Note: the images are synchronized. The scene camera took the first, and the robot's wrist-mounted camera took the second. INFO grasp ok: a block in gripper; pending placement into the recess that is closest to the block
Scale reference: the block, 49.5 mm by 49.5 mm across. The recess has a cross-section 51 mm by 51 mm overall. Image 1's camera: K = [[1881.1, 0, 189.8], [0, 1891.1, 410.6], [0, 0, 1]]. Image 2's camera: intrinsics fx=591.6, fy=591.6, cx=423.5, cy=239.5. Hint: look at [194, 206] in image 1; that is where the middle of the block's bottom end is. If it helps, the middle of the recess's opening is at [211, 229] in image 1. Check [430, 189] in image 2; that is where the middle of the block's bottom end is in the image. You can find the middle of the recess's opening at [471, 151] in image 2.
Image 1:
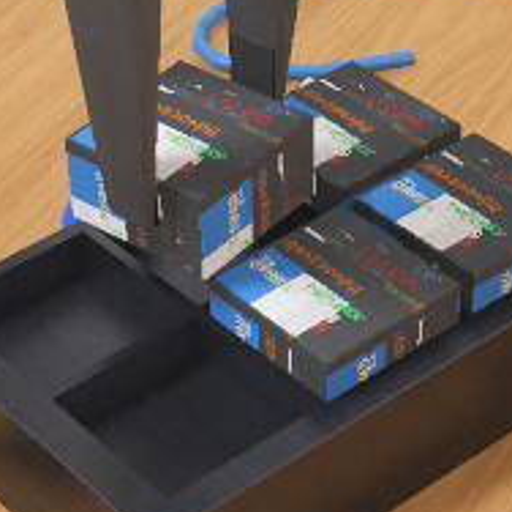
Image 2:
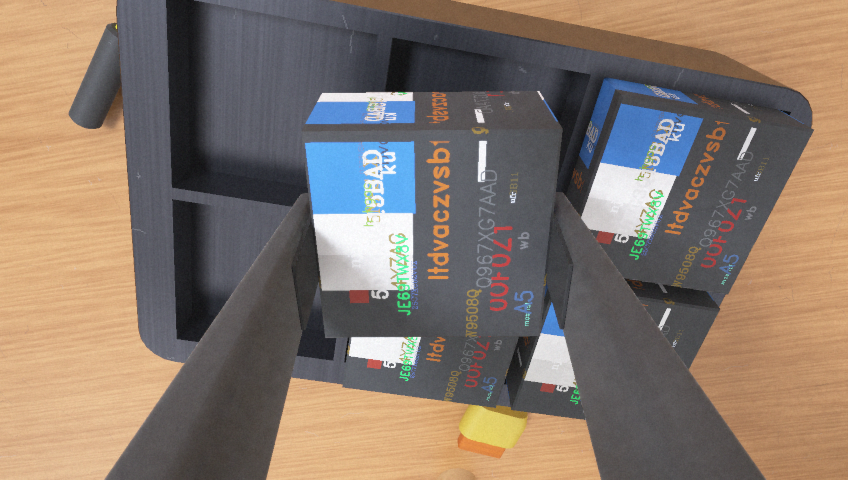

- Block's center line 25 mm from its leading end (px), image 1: [189, 133]
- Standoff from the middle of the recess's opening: 17 mm
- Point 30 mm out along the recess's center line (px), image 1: [206, 145]
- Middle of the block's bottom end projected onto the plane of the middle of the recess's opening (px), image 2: [430, 164]
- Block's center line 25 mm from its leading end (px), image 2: [432, 238]
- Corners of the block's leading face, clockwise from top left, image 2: [325, 95], [535, 92], [520, 270], [342, 272]
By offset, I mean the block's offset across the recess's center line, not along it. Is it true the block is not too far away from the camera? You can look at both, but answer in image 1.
Yes
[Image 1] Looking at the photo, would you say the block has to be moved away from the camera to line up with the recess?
Yes
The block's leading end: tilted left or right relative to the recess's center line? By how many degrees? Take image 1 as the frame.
0.0°
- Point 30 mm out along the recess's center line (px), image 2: [480, 198]
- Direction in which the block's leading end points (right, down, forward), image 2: [0.00, -0.49, 0.87]
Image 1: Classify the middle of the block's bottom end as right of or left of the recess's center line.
Left
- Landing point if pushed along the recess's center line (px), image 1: [197, 252]
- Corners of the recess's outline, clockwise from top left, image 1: [92, 226], [222, 158], [332, 231], [198, 306]
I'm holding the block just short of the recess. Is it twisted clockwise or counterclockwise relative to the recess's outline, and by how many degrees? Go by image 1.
Counterclockwise, 10.8 degrees.
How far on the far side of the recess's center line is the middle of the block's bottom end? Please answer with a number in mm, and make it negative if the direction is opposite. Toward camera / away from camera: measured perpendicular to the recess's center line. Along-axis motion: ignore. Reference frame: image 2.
+3
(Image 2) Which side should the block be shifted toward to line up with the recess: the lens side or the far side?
the lens side
